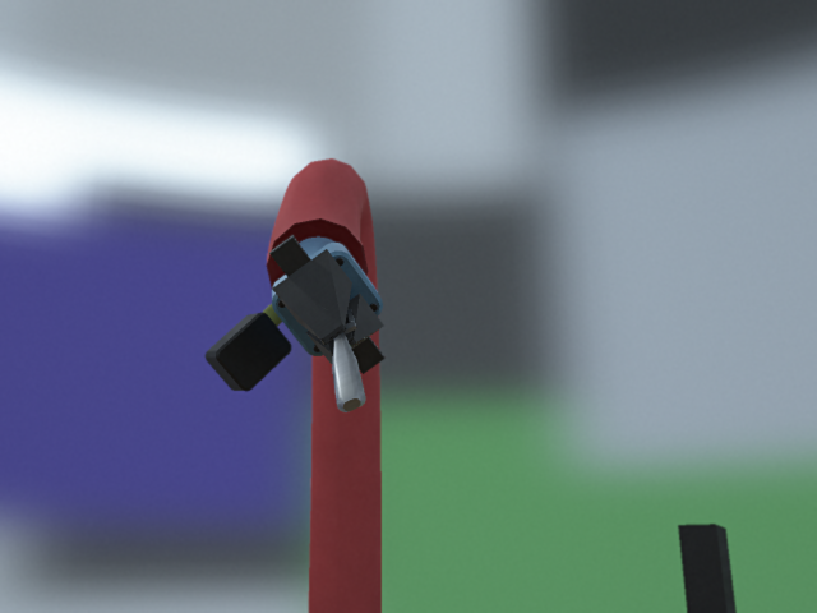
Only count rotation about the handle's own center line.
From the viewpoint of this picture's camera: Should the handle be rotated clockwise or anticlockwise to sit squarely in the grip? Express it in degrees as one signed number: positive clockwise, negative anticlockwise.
-12

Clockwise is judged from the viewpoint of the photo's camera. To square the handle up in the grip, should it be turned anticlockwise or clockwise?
Anticlockwise

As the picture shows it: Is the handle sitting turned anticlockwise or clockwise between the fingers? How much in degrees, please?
Clockwise, 12 degrees
